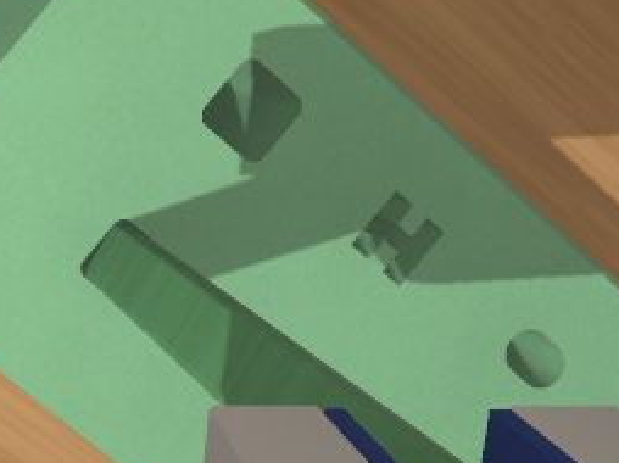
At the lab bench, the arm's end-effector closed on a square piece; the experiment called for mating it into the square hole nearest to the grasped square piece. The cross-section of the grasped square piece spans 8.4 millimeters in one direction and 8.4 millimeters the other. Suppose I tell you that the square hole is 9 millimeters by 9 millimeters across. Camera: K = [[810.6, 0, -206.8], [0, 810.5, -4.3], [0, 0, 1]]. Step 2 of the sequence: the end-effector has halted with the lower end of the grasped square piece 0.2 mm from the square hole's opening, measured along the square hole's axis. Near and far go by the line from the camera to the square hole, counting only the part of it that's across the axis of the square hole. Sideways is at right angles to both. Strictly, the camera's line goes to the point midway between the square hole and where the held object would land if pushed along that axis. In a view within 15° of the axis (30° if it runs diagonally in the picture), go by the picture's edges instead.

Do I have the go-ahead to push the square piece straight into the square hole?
Not yet. Roll the square piece 9° clockwise, as seen from its tail end. Then push it straight in.
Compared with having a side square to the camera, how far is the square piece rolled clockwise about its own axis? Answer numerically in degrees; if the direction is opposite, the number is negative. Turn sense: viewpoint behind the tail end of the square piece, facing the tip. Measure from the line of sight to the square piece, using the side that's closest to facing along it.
-8
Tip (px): (126, 263)
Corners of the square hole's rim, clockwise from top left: (122, 215), (172, 257), (127, 311), (77, 269)
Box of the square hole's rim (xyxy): [77, 215, 172, 311]
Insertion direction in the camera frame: [-0.08, -0.08, 0.99]
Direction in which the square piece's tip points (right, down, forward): [-0.08, -0.07, 0.99]
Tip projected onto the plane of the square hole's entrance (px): (125, 263)
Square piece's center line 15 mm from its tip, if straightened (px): (193, 318)
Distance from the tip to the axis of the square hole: 0.1 mm
